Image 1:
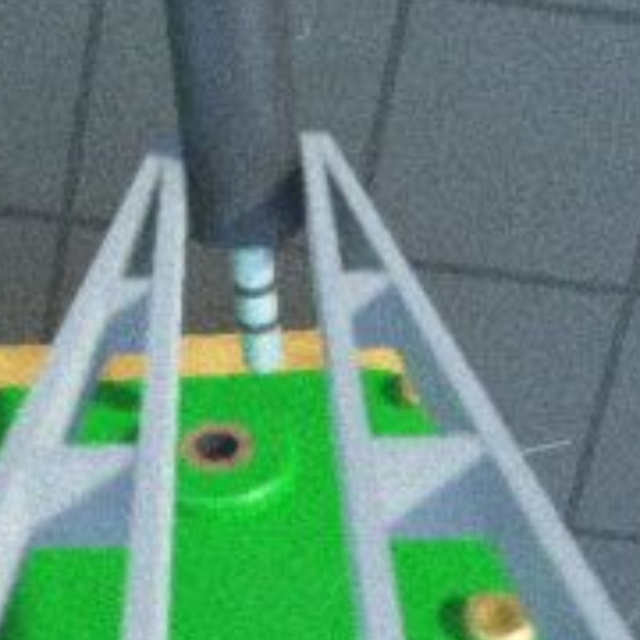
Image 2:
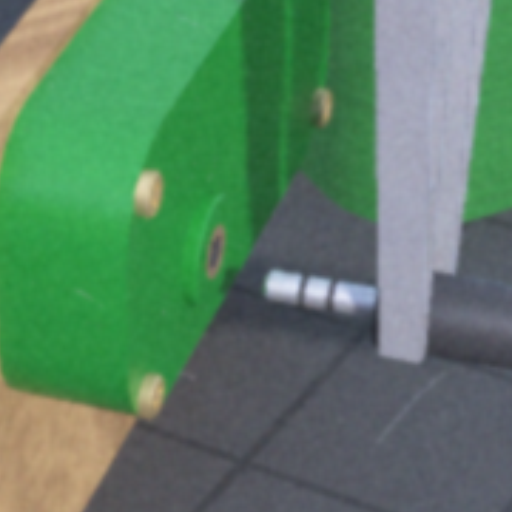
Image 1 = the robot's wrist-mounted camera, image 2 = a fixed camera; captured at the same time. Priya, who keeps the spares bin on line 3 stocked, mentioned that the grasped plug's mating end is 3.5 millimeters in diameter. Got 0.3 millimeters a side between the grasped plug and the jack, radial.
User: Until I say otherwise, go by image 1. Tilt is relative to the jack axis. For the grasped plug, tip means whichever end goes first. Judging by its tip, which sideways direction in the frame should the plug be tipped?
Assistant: Left
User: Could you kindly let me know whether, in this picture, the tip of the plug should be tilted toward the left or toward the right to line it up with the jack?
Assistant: The tip should be tilted toward the left.
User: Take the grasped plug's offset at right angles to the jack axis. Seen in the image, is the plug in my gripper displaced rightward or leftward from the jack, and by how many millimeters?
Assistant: Rightward, 4.4 mm
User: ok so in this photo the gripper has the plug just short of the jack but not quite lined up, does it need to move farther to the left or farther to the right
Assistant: farther to the left
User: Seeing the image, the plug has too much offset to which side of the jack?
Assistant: The right
